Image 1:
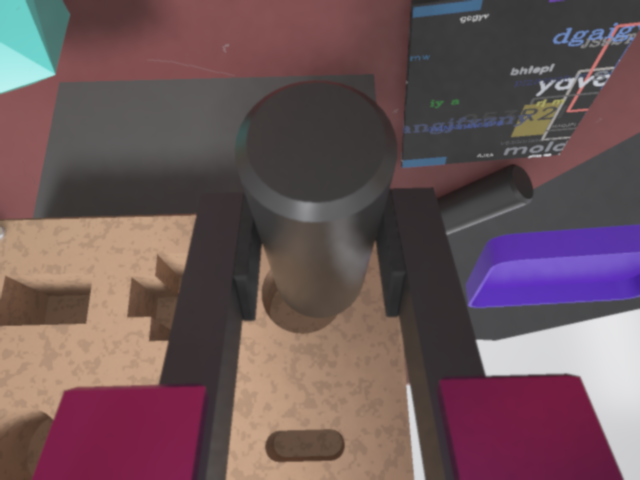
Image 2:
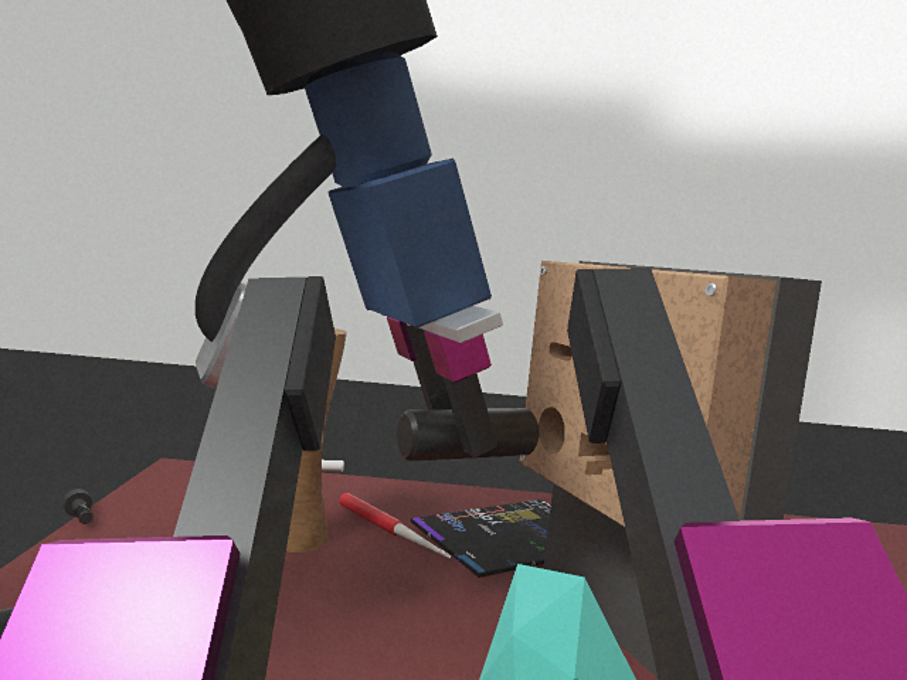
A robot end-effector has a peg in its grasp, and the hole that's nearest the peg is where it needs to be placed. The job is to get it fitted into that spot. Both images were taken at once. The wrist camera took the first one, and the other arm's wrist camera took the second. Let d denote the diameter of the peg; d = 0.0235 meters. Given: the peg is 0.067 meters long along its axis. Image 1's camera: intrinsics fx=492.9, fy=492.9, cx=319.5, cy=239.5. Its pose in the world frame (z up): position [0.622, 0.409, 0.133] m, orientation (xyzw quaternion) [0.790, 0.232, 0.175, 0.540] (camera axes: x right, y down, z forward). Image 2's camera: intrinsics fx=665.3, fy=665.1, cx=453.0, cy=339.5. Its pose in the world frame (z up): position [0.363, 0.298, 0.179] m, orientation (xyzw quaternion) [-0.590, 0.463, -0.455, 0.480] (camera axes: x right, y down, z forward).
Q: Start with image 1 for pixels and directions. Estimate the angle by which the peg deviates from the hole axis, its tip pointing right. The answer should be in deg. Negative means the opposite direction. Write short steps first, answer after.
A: Tip at (319, 276)
50 mm back along its center line: (317, 193)
If it were straight, that would be at (317, 193)
The difference has a component of 0.0 px right
At about 5.79 px/mm, that's 0.0 / 5.79 = 0.0 mm
Its tail end leans asin(0.0 / 50) = 0° that way
Answer: 0
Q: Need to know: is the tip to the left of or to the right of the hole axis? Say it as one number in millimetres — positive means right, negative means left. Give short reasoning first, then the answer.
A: Tip at (319, 276), hole at (302, 292)
Gap along the axis ≈ 10.2 mm
Pushed straight in, it lands at (319, 286)
Its miss has a component of 17.5 px right
Scale that way ≈ 3.49 px/mm
Offset = 17.5 / 3.49 = 5.0 mm
Answer: 5.0
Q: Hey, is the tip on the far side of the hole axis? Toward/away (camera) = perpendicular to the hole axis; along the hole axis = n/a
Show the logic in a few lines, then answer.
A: Image 1: tip at (319, 276), hole at (302, 292)
Image 2: tip at (528, 431), hole at (551, 430)
Let g be the gap along the axis, d the offset away from image 1's camera, and s the offset to the right in image 1
s ≈ 5.0 mm
In image 1 it looks 3.5 mm out along the axis: 0.26 g + 0.96 d - 0.07 s = 3.5
In image 2 it looks 11.4 mm out along the axis: 0.83 g + 0.13 d + 0.54 s = 11.4
Solving: g = 10.3 mm, d = 1.2 mm
Answer: yes
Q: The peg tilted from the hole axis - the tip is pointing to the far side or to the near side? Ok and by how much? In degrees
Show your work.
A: Tip at (319, 276)
50 mm back along its center line: (317, 193)
If it were straight, that would be at (317, 193)
The difference has a component of 0.0 px to the near side
At about 5.22 px/mm, that's 0.0 / 5.22 = 0.0 mm
Its tail end leans asin(0.0 / 50) = 0° that way
Answer: 0°
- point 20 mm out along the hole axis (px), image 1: (299, 271)
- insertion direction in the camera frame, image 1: [0.01, 0.35, 0.94]
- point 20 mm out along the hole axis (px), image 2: (517, 431)
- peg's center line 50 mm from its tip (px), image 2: (438, 434)
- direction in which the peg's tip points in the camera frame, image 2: [0.90, 0.03, 0.43]
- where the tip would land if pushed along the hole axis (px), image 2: (545, 430)
